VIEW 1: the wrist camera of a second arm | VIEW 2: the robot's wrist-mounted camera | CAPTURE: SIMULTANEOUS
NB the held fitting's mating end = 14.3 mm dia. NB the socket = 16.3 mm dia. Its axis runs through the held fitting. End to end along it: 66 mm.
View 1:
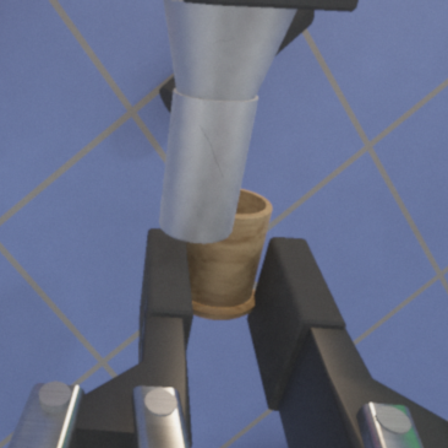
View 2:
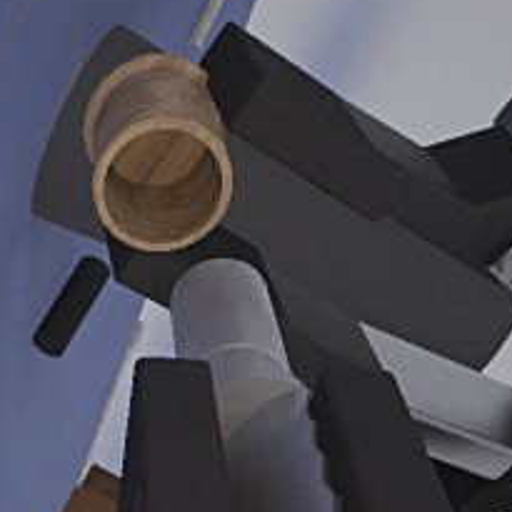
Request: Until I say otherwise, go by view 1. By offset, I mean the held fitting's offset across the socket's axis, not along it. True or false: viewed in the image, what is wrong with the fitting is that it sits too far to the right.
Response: False
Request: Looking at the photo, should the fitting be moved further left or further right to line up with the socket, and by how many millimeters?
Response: Further right, 6.1 mm
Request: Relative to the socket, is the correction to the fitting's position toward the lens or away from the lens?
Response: Away from the lens
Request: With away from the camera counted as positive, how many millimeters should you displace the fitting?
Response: 18.4 mm
